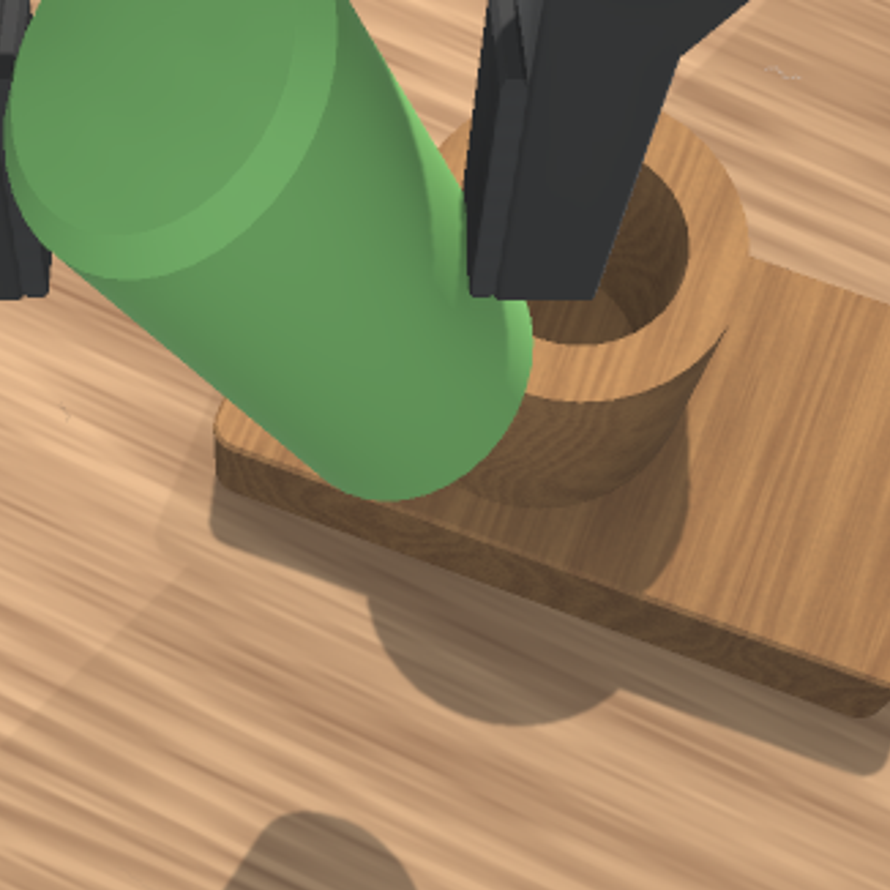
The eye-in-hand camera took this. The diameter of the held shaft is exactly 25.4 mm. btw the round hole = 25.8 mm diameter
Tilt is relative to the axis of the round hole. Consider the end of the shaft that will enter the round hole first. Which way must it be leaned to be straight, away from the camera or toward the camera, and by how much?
Toward the camera, 15°
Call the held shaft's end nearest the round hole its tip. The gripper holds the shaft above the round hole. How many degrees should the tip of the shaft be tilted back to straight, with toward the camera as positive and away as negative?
+15°
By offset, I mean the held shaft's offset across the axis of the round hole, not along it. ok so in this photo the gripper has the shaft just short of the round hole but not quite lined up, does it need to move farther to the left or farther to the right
farther to the right
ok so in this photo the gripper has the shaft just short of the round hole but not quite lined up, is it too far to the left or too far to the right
too far to the left
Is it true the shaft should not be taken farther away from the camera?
No
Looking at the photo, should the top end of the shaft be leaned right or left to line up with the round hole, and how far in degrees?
Right, 22°
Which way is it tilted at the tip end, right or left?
right
